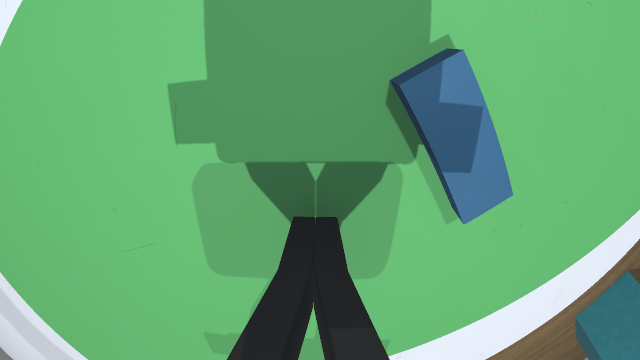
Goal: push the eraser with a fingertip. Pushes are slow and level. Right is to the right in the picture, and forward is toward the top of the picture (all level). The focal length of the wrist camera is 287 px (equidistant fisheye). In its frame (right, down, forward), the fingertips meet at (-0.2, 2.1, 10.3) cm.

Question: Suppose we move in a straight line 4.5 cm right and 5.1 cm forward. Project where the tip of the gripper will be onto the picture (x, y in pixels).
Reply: (458, 102)

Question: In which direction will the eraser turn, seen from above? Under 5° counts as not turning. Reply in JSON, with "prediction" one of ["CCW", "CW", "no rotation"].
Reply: {"prediction": "CW"}

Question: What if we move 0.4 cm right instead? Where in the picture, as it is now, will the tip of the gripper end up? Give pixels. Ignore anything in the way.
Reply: (325, 237)
